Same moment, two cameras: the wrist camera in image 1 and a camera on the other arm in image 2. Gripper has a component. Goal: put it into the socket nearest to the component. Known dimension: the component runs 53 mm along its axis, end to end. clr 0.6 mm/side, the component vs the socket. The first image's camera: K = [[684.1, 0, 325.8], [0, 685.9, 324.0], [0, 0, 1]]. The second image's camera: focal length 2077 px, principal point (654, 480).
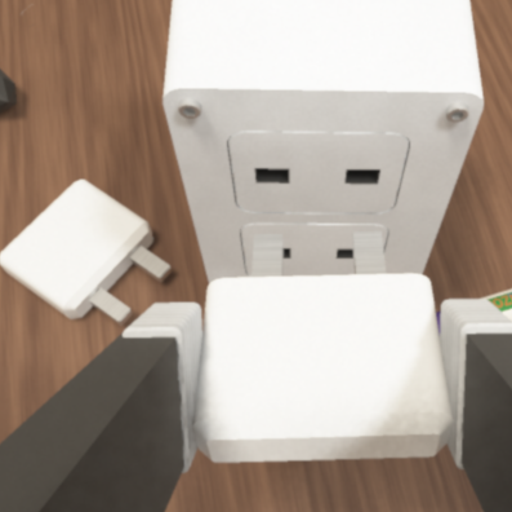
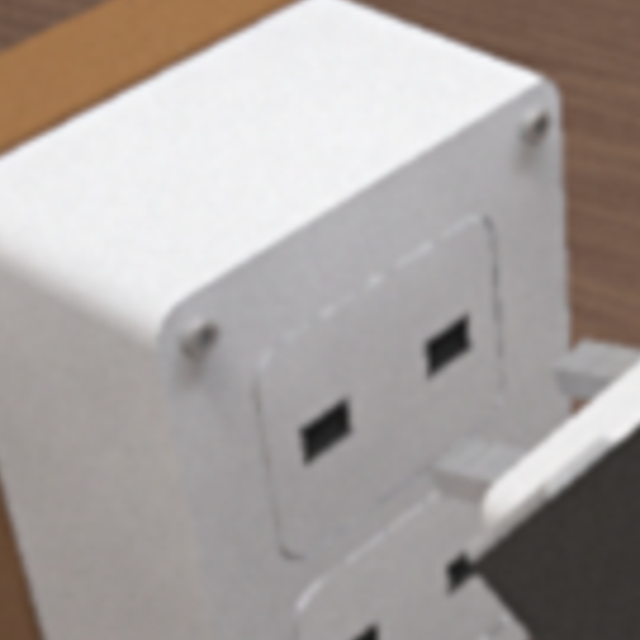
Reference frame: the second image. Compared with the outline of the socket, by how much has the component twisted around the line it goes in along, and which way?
Anticlockwise, 2°.
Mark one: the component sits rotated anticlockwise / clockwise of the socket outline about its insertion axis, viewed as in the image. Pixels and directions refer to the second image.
anticlockwise
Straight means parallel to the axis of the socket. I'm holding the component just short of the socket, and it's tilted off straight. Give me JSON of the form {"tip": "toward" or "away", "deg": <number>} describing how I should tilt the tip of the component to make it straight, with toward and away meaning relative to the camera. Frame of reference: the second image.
{"tip": "toward", "deg": 12}
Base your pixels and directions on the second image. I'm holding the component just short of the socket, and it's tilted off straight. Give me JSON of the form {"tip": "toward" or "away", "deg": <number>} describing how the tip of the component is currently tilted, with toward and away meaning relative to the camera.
{"tip": "away", "deg": 12}
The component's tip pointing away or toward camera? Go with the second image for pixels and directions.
away
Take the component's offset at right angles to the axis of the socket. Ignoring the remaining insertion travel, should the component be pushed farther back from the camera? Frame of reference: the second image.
Yes.
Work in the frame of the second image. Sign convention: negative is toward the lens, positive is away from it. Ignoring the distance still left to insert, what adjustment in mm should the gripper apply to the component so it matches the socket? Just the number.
4.7
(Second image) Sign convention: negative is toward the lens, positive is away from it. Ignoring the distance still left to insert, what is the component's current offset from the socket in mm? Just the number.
-4.7
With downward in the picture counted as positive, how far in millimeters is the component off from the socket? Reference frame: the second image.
-3.7 mm
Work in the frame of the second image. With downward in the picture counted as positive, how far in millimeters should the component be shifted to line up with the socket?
+3.7 mm
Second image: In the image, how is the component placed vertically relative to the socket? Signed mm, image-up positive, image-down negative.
+3.7 mm
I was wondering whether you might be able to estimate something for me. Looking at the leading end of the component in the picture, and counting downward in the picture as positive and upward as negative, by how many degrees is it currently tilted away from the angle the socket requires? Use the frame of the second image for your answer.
+10°
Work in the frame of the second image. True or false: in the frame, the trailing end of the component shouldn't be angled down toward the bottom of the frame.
False
